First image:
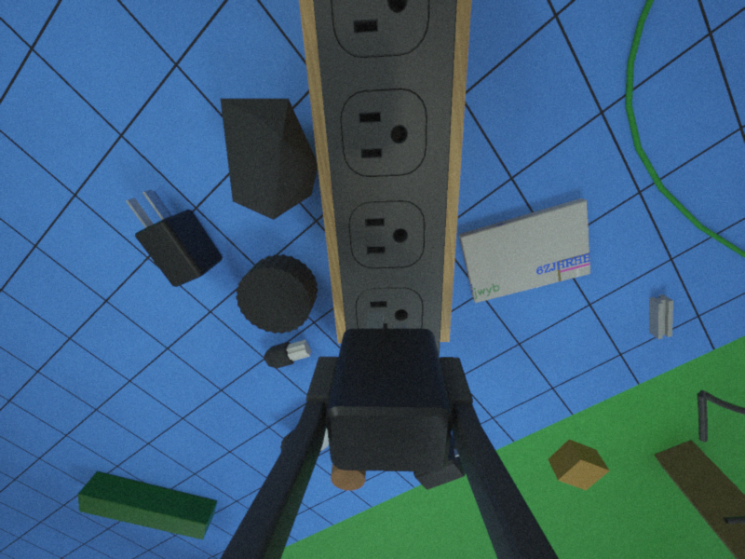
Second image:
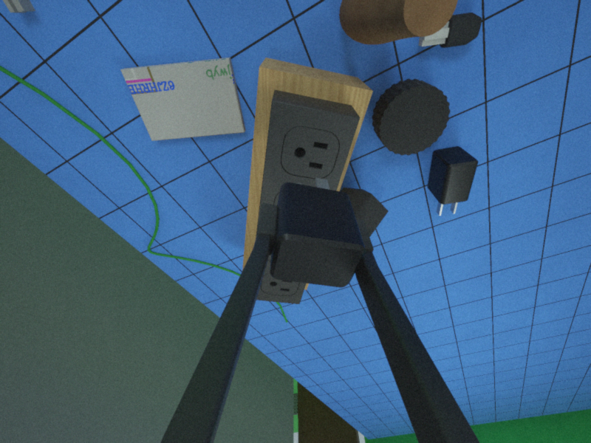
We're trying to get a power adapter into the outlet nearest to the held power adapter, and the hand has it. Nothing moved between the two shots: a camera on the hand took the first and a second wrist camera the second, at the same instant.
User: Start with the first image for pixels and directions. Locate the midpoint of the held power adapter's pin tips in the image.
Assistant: [388, 326]
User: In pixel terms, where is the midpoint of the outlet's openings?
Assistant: [389, 315]
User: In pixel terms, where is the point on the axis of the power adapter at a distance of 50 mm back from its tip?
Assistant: [388, 424]
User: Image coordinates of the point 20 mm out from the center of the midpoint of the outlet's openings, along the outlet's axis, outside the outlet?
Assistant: [389, 338]
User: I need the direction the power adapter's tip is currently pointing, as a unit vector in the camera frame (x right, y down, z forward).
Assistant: [0.04, -0.43, 0.90]
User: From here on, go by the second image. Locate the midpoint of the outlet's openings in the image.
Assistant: [309, 154]
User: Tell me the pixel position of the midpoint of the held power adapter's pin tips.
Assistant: [308, 188]
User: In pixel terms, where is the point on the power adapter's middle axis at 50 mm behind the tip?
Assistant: [315, 253]
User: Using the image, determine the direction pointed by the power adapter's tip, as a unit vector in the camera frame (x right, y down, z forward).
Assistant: [-0.01, -0.62, 0.78]
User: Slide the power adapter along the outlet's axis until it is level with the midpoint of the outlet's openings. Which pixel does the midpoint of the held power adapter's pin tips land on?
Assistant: [307, 168]
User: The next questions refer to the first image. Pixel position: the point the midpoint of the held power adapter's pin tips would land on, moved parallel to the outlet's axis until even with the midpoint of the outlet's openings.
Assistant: [388, 299]
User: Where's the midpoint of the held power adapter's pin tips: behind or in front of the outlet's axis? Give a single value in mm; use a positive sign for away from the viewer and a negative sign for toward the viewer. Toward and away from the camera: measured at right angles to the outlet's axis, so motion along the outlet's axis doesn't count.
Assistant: -9
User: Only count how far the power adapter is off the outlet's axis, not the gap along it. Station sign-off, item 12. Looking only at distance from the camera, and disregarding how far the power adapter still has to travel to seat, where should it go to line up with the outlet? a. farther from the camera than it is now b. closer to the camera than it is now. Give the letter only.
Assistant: a
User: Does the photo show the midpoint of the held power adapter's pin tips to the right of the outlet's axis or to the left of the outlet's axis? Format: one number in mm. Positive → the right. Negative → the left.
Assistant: 0
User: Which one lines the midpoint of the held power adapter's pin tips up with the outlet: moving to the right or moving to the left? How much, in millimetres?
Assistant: 0 mm
